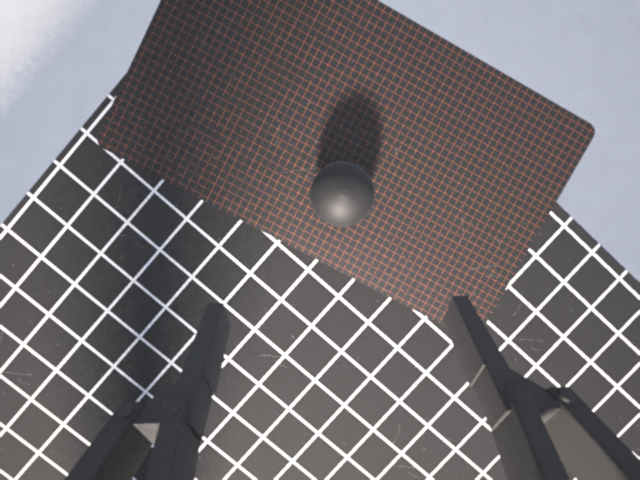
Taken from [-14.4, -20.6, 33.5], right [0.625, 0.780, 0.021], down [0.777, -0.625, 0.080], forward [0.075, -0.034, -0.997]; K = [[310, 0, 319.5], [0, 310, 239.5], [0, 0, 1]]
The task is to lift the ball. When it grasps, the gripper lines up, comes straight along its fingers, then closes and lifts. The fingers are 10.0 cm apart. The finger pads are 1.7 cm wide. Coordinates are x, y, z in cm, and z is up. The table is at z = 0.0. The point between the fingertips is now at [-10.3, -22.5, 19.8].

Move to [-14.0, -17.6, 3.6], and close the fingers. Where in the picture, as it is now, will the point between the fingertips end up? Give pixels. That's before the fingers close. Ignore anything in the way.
[340, 199]

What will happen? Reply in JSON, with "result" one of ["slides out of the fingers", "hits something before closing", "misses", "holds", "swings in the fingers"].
{"result": "holds"}
